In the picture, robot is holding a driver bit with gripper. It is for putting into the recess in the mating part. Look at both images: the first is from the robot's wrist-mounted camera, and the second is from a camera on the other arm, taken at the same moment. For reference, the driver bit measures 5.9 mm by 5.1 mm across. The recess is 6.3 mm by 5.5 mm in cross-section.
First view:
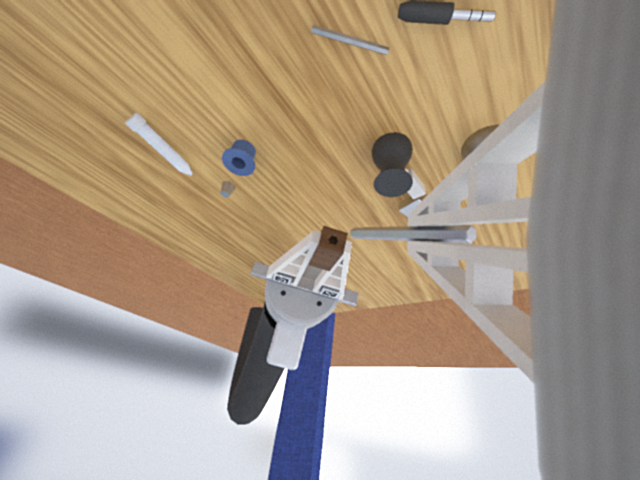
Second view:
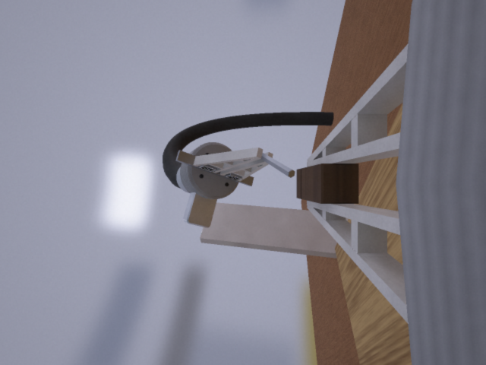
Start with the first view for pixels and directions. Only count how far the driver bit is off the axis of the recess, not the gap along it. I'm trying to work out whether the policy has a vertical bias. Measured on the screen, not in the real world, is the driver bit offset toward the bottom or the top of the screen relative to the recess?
Bottom
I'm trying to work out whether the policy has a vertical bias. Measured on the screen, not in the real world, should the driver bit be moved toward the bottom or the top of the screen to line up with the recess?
Top
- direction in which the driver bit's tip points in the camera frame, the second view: [0.32, 0.38, -0.87]
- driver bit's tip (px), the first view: (353, 233)
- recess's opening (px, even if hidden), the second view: (309, 183)
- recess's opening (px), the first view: (333, 239)
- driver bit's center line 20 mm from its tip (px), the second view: (276, 164)
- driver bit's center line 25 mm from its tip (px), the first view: (387, 233)
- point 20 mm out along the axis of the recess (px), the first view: (343, 223)
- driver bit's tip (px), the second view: (291, 174)
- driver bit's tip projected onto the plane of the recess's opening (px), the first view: (342, 248)
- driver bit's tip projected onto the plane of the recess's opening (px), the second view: (302, 172)
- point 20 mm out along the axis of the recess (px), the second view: (298, 183)
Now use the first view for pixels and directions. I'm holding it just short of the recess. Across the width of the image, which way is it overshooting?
To the right.
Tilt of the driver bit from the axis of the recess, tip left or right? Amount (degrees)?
17° left
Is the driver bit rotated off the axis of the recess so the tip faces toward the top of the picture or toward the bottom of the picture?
up
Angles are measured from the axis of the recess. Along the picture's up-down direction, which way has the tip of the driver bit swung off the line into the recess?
Upward
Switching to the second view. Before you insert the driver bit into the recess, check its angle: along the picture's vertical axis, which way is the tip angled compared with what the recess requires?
Down
